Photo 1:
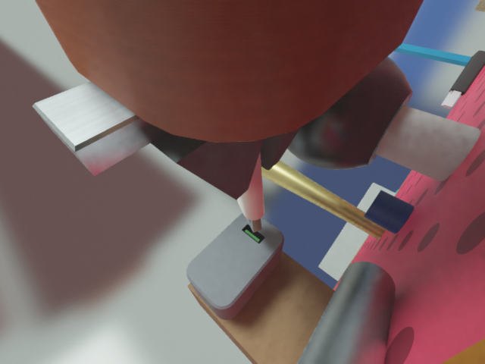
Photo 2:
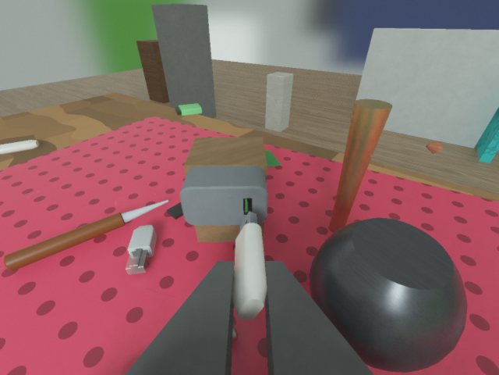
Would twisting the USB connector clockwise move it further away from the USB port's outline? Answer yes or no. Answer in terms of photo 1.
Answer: Yes

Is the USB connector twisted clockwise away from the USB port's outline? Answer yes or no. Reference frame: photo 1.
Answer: Yes

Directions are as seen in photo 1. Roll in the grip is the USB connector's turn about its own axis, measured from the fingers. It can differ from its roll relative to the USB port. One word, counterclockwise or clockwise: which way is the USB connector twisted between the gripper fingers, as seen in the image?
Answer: clockwise

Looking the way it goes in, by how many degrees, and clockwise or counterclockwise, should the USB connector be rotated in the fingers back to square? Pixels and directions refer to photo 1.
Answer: It should be rotated 26.4° counterclockwise back to square.

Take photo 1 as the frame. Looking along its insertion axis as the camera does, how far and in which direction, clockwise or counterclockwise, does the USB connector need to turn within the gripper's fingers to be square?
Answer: It needs to turn 26.4° counterclockwise in the fingers.

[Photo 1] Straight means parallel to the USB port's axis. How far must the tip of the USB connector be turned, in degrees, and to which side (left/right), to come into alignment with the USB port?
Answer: 4.7 degrees, left

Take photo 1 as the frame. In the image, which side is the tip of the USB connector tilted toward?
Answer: Right

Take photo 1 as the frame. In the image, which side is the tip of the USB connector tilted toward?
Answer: Right

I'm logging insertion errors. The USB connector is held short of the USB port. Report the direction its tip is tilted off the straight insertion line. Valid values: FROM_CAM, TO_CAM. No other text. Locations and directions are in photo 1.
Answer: TO_CAM

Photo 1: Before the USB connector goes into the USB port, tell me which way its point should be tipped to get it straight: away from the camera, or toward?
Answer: Away

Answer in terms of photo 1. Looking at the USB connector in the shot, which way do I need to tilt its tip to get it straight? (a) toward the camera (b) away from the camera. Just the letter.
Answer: b
